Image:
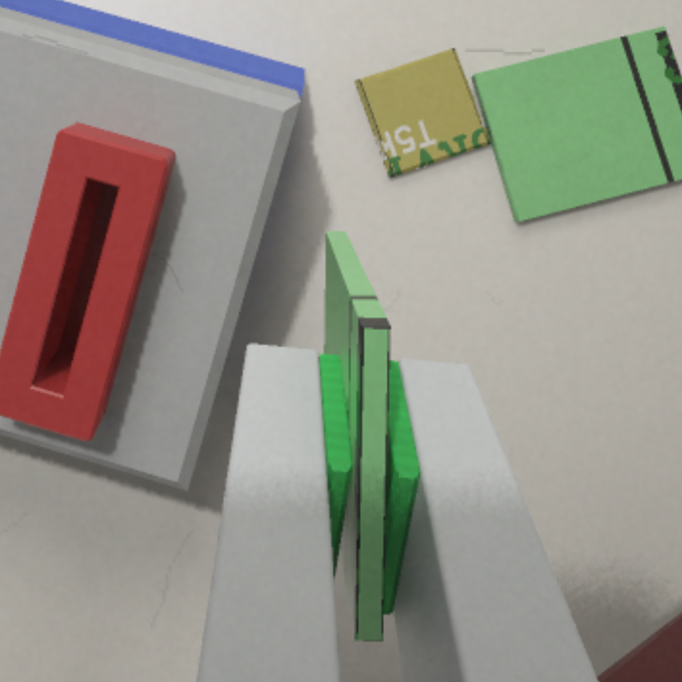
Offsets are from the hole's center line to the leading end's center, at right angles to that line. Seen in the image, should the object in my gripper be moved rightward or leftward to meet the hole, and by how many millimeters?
Leftward, 30 mm

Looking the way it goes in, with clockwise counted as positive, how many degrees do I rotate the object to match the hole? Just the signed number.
+15

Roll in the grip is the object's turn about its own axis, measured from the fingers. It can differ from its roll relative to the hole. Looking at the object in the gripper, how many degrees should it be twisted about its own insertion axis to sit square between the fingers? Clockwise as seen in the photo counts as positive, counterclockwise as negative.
5°

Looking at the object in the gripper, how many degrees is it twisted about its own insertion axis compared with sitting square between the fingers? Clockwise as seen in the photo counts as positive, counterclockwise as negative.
-5°

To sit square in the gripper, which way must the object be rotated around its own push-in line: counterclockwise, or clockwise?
It must be rotated clockwise, by 5 degrees.
